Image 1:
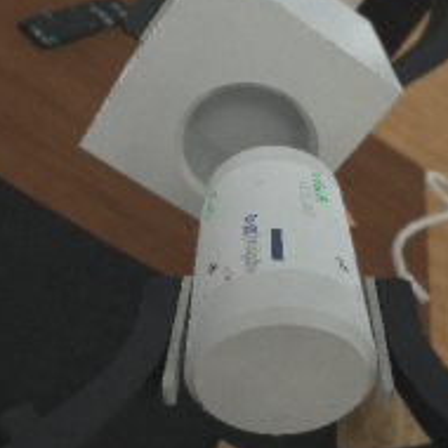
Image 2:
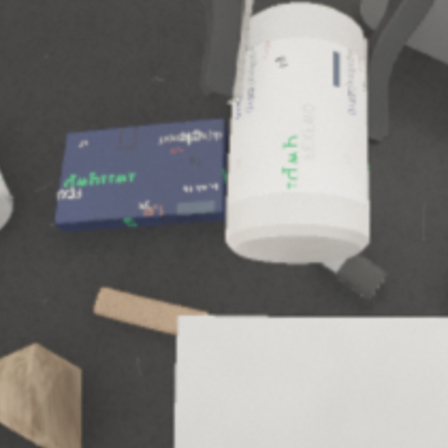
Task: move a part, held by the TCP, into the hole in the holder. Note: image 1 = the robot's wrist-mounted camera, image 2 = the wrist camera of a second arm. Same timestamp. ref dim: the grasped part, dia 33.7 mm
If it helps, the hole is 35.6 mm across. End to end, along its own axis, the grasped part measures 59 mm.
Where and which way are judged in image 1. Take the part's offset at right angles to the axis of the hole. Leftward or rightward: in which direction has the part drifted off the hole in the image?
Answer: Rightward

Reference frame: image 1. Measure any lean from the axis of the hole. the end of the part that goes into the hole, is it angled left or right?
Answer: left

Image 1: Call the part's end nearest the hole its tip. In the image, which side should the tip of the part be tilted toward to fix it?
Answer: Right

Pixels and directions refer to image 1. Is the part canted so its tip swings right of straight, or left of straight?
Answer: Left

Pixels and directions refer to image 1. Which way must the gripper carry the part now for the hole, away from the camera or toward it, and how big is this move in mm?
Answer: Toward the camera, 3.6 mm.

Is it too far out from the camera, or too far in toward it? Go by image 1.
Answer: Too far out from the camera, 3.6 mm.
